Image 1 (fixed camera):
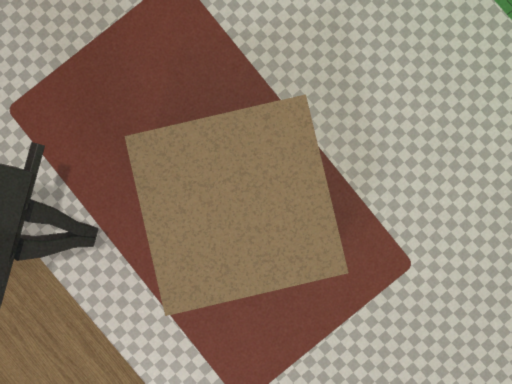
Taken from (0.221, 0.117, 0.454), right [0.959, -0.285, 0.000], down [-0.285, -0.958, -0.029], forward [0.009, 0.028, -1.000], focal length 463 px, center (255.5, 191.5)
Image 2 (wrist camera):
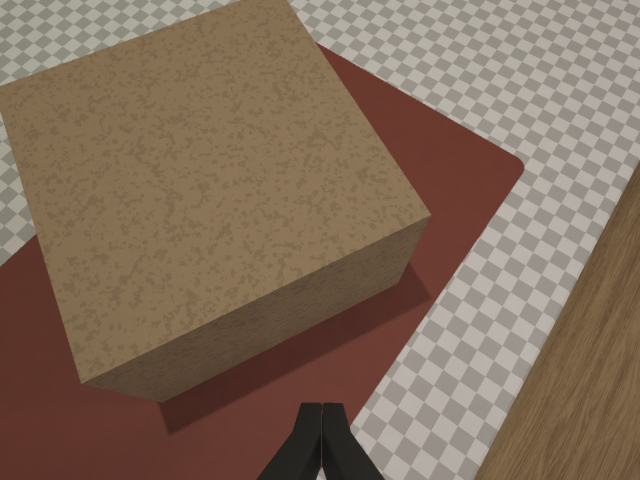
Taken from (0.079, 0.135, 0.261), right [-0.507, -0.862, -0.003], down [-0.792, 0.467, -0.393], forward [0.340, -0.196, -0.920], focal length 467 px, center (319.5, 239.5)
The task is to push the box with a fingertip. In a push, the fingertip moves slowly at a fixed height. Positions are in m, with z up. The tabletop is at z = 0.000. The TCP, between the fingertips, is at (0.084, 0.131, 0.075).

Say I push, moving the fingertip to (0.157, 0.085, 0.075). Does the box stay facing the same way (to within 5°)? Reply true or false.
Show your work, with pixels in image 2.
The push goes from (321, 420) to (328, 211).
In image 2, it goes mostly up.
The center of mass is at (219, 197). Projected to the push's height, it's at (206, 167).
The push's line passes right of the center of mass.
Pushing up, right of the center of mass, turns it counterclockwise.
Answer: false
